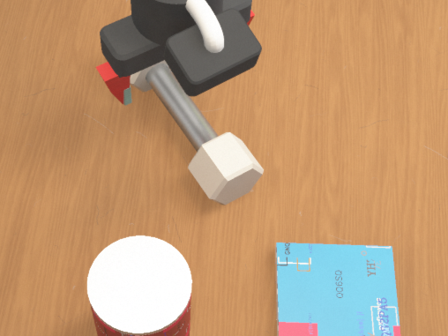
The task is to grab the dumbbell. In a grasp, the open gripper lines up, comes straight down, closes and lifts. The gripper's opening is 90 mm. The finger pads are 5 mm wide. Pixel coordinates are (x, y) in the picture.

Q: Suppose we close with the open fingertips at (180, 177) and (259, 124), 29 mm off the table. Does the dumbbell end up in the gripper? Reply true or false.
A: false
